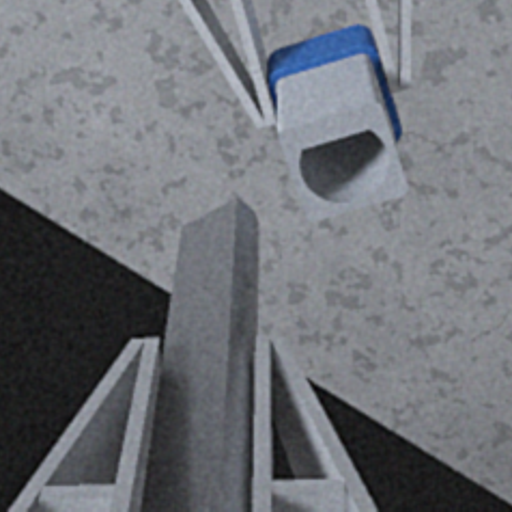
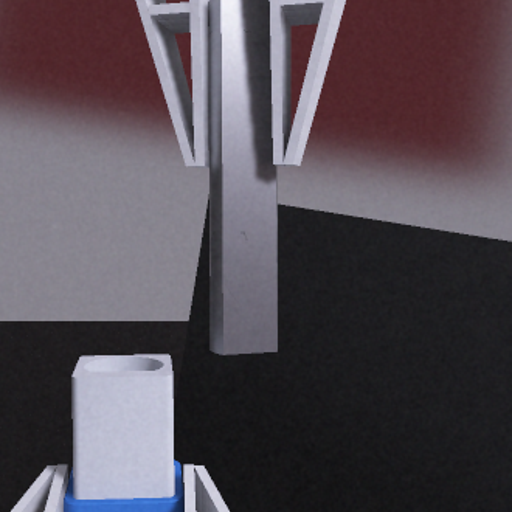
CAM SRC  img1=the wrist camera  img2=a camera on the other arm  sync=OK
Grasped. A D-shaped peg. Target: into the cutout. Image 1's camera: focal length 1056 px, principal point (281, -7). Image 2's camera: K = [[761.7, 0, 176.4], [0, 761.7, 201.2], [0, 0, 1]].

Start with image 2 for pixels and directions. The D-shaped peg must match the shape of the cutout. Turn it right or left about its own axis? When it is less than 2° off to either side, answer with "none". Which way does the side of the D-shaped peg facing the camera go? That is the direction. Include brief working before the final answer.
Across its tip, its midline runs from (211, 351) to (275, 347)
Matched to the cutout, that would run from (210, 349) to (277, 348)
So it's rolled about 12° right
Final answer: left
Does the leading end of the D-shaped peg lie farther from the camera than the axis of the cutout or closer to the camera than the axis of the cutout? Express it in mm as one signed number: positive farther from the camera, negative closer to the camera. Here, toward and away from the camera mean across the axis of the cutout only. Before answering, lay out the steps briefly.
Image 2: tip at (244, 349), cutout at (123, 365)
Image 1: tip at (220, 229), cutout at (343, 163)
Let g be the gap along the axis, d the offset away from image 2's camera, and s the offset to the right in image 2
s ≈ 20.1 mm
In image 2 it looks 2.1 mm out along the axis: 0.98 g + 0.22 d - 0.02 s = 2.1
In image 1 it looks 6.8 mm out along the axis: 0.47 g + 0.88 d + 0.1 s = 6.8
Solving: g = 1.5 mm, d = 4.6 mm
Final answer: +4.6
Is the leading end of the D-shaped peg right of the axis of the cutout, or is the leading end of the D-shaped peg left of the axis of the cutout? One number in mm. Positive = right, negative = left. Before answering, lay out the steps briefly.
Tip at (244, 349), cutout at (123, 365)
Gap along the axis ≈ 1.4 mm
Pushed straight in, it lands at (244, 357)
Its miss has a component of 120.2 px right
Scale that way ≈ 5.97 px/mm
Offset = 120.2 / 5.97 = 20.1 mm
Final answer: +20.1
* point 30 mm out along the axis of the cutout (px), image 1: (362, 282)
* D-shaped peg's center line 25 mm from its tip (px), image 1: (211, 335)
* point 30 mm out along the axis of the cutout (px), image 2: (121, 182)
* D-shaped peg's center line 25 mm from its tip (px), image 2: (243, 202)
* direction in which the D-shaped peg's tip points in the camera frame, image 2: [0.01, 1.00, 0.01]
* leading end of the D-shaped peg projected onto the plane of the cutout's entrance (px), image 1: (220, 224)
